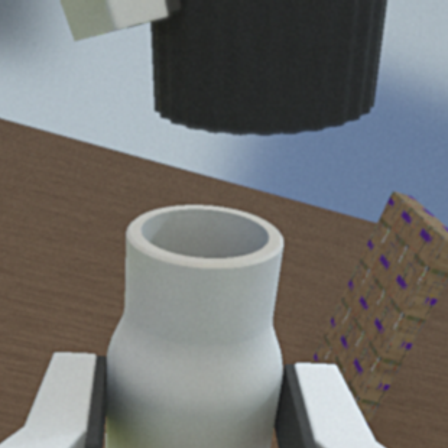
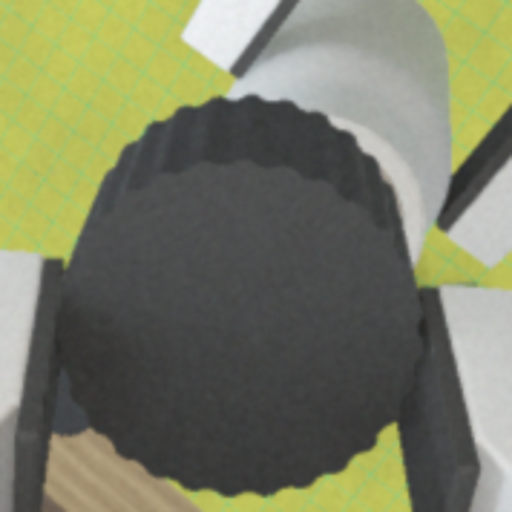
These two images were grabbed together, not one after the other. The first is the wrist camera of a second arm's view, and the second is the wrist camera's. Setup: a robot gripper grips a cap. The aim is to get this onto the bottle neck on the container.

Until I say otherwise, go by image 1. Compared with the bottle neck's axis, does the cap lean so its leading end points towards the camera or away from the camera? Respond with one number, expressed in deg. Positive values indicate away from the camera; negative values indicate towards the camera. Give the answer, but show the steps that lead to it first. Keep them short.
Leading end at (261, 101)
10 mm back along its center line: (264, 23)
If it were straight, that would be at (270, 22)
The difference has a component of 0.5 px towards the camera
At about 0.98 px/mm, that's 0.5 / 0.98 = 0.5 mm
Its rear end leans asin(0.5 / 10) = 3° that way, so its leading end points away from the camera
Answer: 3

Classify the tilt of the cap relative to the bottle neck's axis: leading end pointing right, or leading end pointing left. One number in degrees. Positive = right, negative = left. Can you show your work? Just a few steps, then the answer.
Leading end at (261, 101)
10 mm back along its center line: (264, 23)
If it were straight, that would be at (270, 22)
The difference has a component of 6.2 px left
At about 7.73 px/mm, that's 6.2 / 7.73 = 0.8 mm
Its rear end leans asin(0.8 / 10) = 5° that way, so its leading end points right
Answer: 5
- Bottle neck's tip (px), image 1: (204, 231)
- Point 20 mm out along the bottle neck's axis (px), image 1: (216, 96)
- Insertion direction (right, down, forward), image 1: [-0.03, 0.85, 0.52]
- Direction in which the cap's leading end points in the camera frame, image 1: [0.05, 0.83, 0.56]
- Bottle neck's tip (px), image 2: (312, 223)
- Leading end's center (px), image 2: (244, 247)
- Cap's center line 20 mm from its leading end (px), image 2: (236, 333)
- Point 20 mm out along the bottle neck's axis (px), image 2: (294, 290)
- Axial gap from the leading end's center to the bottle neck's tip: 19.7 mm
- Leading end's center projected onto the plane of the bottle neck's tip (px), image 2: (268, 186)
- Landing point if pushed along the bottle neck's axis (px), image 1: (246, 234)

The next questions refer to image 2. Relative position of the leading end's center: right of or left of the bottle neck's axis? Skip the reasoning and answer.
Left

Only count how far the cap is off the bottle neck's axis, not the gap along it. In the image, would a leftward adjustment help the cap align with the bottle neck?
No
